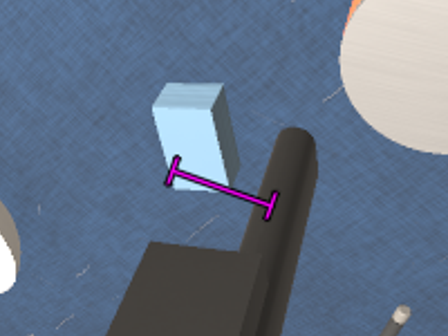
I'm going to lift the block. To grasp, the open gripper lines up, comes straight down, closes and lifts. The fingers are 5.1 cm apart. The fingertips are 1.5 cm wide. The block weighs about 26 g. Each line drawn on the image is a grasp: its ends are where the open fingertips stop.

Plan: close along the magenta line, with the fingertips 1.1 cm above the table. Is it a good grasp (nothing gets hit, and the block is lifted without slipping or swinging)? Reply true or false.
false
